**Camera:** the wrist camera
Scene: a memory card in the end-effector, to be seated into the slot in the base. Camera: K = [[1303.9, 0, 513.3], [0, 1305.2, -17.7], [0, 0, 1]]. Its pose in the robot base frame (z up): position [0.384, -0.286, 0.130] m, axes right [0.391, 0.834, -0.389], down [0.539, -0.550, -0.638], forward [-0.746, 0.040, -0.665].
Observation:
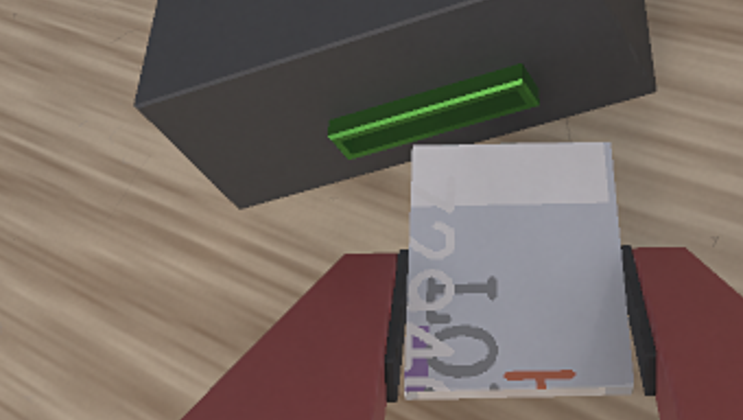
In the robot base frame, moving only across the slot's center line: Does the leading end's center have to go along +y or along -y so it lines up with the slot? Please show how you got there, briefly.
Move right ≈ -9.9 mm, along [0.36, 0.84, -0.41]
Move to the far side ≈ 5.2 mm, along [-0.16, -0.37, -0.91]
y: -9.9 × 0.84 + 5.2 × -0.37 = -10.2 mm
So: -y
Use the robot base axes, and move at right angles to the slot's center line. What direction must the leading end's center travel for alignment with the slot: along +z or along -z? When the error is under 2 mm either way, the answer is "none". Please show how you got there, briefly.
Move right ≈ -9.9 mm, along [0.36, 0.84, -0.41]
Move to the far side ≈ 5.2 mm, along [-0.16, -0.37, -0.91]
z: -9.9 × -0.41 + 5.2 × -0.91 = -0.7 mm
So: none
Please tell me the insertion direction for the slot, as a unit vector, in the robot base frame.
[-0.92, 0.40, 0.00]
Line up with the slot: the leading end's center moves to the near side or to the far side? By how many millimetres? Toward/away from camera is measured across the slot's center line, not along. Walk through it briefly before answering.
Leading end at [511, 147], slot at [432, 123]
Gap along the axis ≈ 8.0 mm
Pushed straight in, it lands at [510, 96]
Its miss has a component of 25.9 px to the near side
Scale that way ≈ 4.95 px/mm
Offset = 25.9 / 4.95 = 5.2 mm
So: 5.2 mm to the far side
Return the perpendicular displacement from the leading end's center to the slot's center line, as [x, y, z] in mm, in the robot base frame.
[-4.5, -10.3, -0.7]
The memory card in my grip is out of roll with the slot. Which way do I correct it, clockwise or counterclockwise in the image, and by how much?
Counterclockwise, by 23°.
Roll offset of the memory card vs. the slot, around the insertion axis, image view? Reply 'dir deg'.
cw 23
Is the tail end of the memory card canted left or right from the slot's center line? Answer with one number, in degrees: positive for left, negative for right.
0
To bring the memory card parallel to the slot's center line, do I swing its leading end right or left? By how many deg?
0°
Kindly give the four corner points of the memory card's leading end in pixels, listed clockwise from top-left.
[412, 144], [610, 140], [609, 151], [413, 155]
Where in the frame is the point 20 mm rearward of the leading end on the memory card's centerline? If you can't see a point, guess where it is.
[516, 292]
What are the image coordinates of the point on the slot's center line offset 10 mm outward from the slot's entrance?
[430, 187]
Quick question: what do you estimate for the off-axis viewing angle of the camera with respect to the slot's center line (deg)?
52
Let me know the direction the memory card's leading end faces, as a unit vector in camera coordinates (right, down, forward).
[-0.03, -0.71, 0.70]
